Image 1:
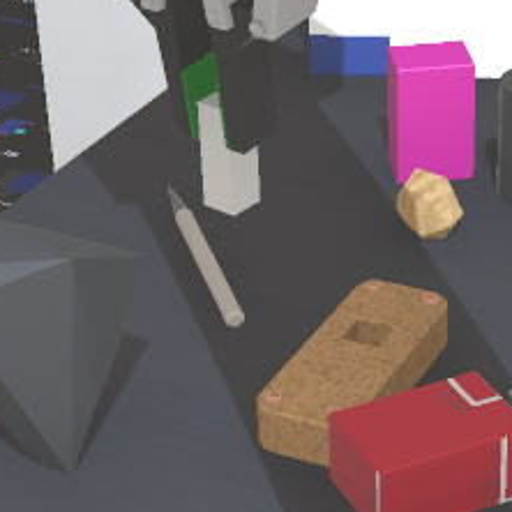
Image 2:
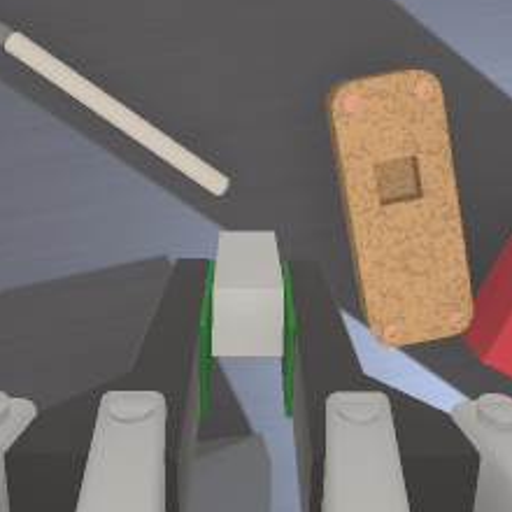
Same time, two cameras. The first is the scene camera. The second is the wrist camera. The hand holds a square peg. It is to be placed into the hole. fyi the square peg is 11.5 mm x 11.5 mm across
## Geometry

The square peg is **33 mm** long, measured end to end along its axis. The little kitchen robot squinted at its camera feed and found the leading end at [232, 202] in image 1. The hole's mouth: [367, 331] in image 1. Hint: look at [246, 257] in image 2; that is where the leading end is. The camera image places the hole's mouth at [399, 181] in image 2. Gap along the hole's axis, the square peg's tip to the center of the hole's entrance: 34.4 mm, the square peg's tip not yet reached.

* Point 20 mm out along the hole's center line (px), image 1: [366, 272]
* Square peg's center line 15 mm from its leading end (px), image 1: [229, 156]
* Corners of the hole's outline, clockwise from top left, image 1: [357, 317], [394, 326], [377, 346], [340, 337]
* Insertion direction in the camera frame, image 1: [0.05, 0.85, 0.53]
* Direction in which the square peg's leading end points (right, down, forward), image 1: [0.05, 0.85, 0.53]
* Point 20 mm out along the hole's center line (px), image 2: [419, 198]
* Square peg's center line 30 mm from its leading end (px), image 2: [247, 315]
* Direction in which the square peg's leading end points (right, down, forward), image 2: [-0.04, -0.16, 0.99]
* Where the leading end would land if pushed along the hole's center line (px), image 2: [246, 216]
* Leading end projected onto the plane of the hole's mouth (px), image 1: [238, 303]
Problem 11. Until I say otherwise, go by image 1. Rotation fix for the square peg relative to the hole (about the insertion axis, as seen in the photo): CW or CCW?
CCW
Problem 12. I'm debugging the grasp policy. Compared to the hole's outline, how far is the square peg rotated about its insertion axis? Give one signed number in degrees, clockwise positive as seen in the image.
12°
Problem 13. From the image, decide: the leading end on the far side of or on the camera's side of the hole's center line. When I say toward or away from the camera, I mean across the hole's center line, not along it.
Far side
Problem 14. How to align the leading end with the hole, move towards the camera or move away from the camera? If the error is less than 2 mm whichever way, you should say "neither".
Towards
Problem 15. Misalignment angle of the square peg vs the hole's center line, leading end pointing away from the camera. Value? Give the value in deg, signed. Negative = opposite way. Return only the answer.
0
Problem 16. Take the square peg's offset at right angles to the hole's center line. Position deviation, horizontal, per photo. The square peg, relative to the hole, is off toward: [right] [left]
Left
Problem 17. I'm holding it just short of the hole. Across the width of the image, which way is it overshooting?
To the left.
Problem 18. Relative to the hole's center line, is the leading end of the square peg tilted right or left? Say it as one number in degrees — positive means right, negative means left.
0
